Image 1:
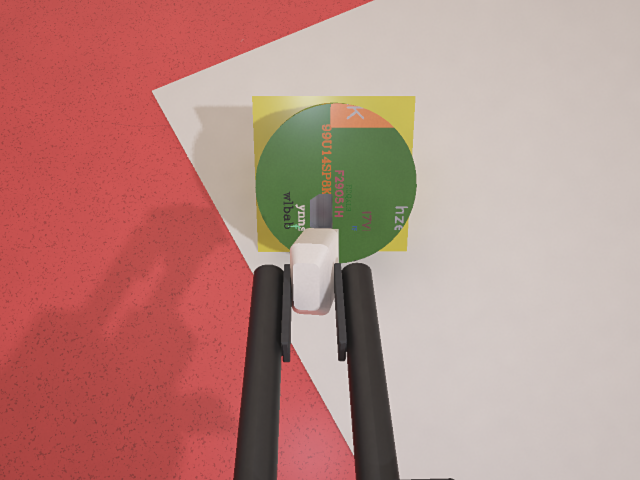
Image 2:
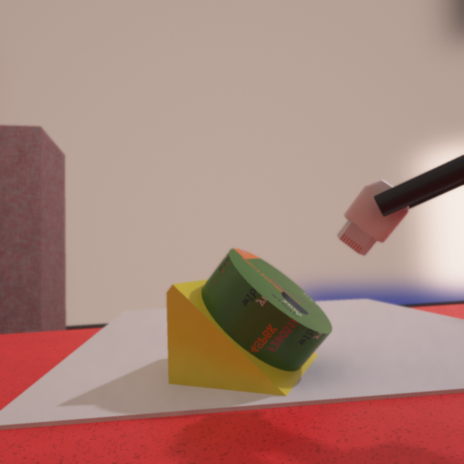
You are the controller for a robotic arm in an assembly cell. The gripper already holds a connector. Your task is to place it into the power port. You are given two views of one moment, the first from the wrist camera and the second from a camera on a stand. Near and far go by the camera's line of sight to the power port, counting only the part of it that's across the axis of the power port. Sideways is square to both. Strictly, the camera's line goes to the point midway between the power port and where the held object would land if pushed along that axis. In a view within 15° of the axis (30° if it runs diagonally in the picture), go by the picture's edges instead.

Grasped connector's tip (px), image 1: (325,251)
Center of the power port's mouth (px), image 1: (321,213)
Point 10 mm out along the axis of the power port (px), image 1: (321,219)
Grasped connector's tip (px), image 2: (350,245)
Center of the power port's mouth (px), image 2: (293,303)
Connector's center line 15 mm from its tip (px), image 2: (368,222)
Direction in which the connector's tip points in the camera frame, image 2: [-0.49, 0.79, 0.37]
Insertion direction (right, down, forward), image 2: [-0.58, 0.79, 0.20]
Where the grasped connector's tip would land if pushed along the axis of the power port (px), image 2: (299,307)
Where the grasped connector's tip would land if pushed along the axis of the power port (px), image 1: (322,221)
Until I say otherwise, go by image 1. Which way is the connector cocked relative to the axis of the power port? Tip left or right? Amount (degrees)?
11° right
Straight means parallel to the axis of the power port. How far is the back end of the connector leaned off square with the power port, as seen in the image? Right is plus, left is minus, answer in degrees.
-11°
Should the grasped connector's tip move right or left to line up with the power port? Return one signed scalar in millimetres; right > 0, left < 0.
-0.6
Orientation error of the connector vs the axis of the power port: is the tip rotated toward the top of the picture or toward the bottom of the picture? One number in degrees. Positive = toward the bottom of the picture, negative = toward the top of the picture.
0
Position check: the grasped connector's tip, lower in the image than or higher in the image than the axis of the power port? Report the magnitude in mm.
3.8 mm lower
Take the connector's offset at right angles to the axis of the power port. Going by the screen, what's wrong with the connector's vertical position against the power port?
It's low
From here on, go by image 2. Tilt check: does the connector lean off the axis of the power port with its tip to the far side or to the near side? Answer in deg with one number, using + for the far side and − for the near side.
11
